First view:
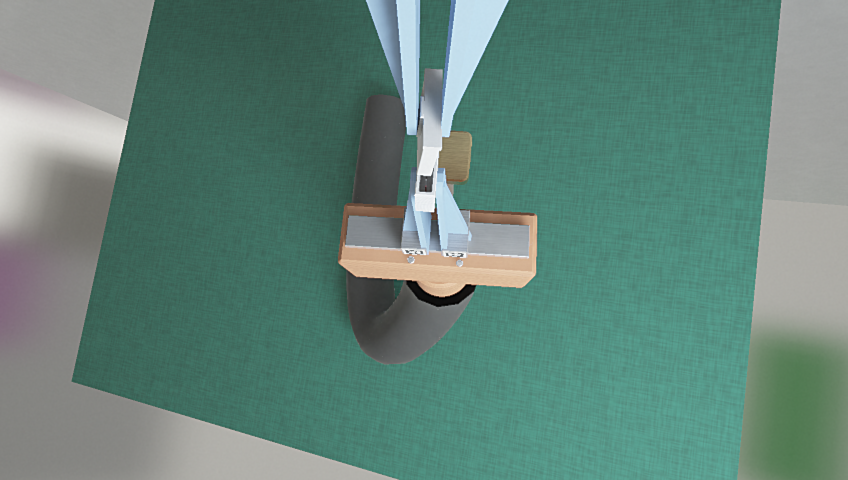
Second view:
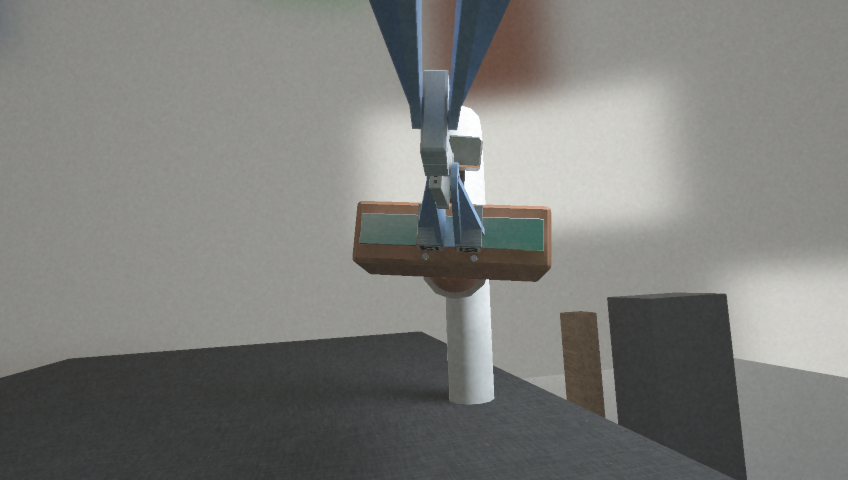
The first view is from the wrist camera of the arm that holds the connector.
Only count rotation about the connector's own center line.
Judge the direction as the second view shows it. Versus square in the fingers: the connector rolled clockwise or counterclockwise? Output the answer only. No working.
Clockwise
